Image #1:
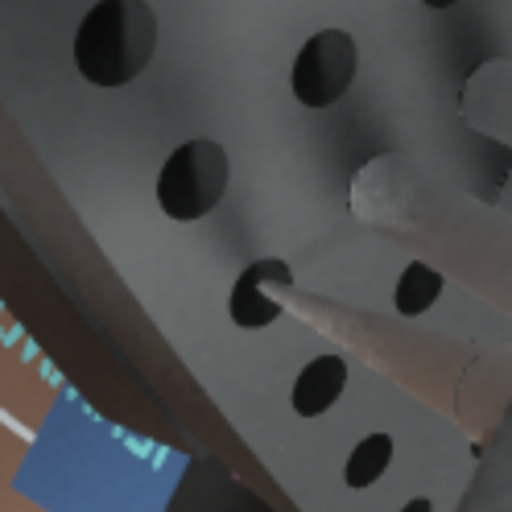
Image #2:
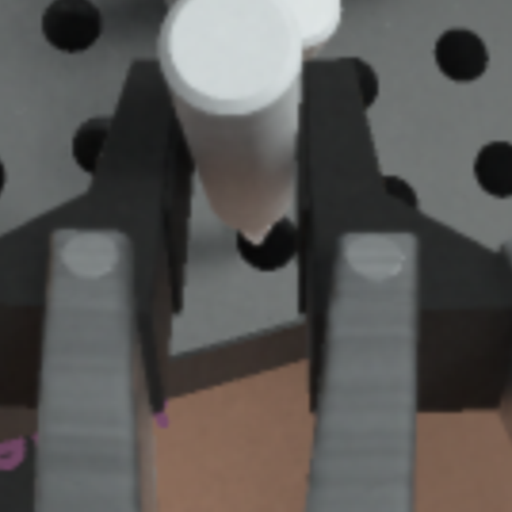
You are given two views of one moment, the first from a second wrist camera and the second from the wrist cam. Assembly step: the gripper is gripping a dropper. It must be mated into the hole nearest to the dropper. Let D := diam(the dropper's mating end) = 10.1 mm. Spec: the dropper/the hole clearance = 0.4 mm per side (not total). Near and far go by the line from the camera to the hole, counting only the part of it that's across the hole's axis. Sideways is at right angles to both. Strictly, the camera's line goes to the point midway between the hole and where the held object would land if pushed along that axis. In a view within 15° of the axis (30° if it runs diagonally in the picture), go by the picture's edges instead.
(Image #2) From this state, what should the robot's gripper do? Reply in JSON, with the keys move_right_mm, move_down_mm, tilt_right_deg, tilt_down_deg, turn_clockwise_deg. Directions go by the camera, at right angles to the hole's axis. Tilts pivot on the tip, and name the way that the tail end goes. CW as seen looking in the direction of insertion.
{"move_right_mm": 2.1, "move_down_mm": 0.0, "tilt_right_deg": 11, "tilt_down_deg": 1, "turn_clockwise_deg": 0}
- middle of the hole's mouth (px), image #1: (261, 293)
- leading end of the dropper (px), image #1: (264, 285)
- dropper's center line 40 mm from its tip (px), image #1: (460, 378)
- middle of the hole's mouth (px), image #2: (267, 240)
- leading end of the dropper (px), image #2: (256, 238)
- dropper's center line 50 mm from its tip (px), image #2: (248, 181)
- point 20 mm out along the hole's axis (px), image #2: (289, 224)
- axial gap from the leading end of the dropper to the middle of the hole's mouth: 1 mm
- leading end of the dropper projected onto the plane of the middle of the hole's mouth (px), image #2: (255, 239)
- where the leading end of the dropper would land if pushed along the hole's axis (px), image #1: (259, 281)
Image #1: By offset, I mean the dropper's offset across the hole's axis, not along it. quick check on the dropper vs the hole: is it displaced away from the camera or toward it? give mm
toward the camera, 2 mm
